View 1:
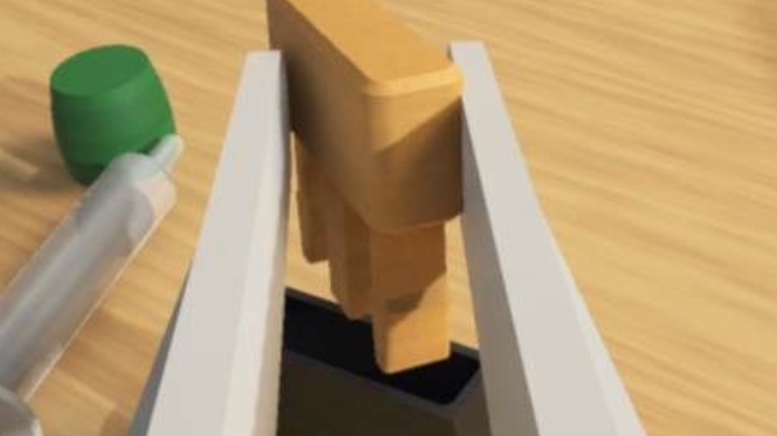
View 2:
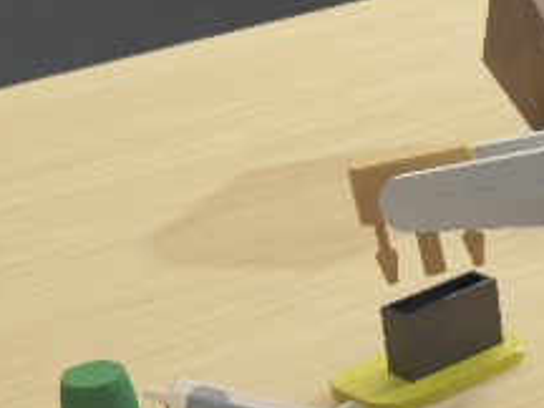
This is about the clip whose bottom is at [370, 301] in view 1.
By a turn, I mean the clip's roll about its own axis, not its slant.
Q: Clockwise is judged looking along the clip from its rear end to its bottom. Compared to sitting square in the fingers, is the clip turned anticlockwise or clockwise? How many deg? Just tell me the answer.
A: Anticlockwise, 20°
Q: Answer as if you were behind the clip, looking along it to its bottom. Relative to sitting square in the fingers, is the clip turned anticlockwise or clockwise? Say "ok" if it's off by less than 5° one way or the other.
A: Anticlockwise
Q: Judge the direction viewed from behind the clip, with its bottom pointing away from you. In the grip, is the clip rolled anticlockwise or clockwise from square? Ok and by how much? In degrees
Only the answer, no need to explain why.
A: Anticlockwise, 20°
